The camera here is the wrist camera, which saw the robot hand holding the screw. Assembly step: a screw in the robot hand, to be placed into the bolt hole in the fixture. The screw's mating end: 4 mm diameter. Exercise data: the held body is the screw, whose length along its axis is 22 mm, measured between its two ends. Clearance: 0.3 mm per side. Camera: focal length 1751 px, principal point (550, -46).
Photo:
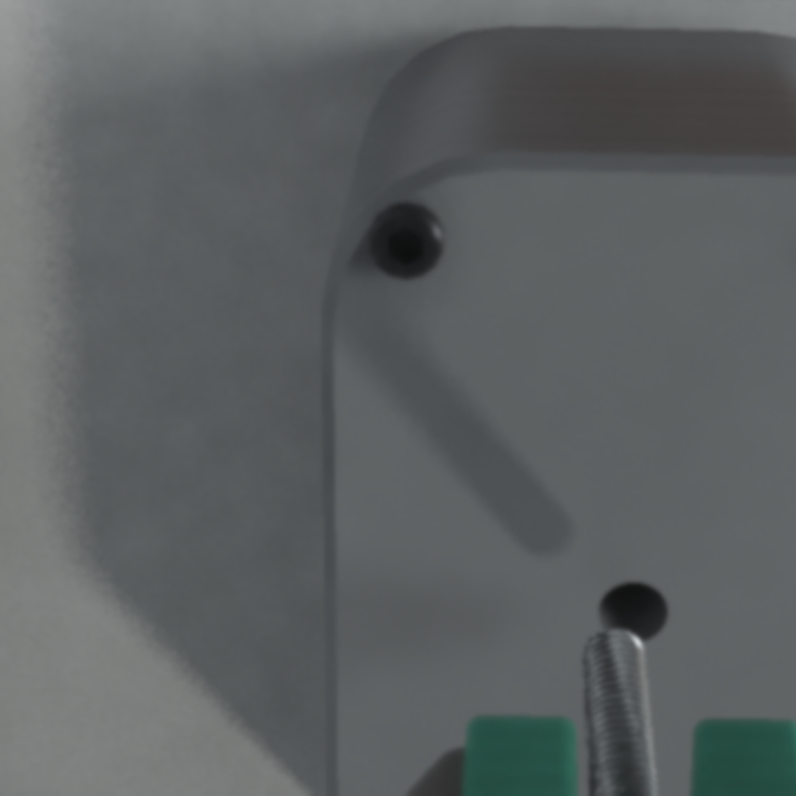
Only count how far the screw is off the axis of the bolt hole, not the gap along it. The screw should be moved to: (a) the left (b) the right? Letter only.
b
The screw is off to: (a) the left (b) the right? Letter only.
a
